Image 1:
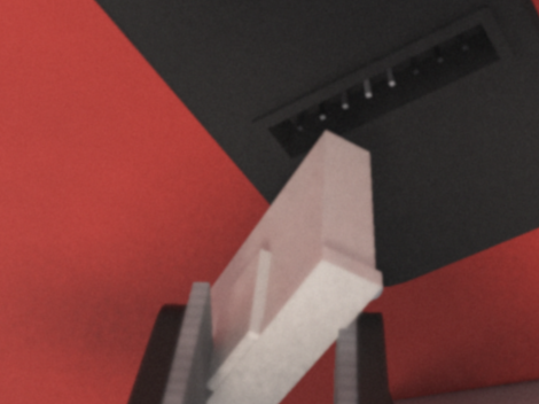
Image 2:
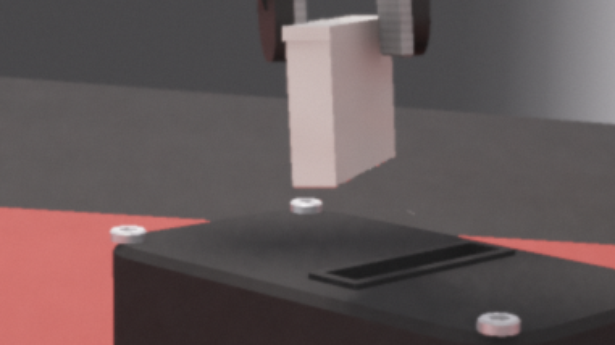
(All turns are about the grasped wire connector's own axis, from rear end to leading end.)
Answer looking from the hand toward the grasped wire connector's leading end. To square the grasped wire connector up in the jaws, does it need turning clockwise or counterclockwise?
counterclockwise
